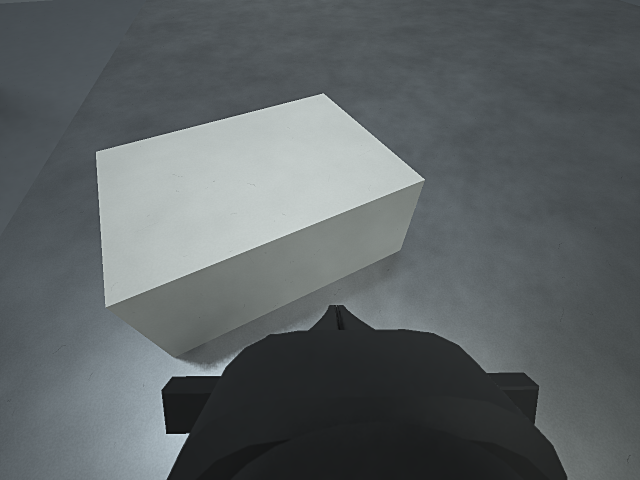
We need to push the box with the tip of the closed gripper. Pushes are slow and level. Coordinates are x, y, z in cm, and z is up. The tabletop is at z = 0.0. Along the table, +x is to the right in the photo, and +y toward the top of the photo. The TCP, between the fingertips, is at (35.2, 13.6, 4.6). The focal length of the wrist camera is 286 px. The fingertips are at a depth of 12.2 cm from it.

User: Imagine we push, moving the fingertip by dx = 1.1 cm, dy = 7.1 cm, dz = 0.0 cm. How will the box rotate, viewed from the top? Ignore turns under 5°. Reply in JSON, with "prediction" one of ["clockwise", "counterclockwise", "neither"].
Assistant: {"prediction": "counterclockwise"}

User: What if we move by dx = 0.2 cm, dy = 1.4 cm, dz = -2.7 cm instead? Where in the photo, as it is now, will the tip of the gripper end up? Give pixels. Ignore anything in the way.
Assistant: (337, 308)

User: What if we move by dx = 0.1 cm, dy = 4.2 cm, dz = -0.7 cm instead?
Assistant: (335, 243)

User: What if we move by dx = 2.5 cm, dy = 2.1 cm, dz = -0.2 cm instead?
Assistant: (386, 270)
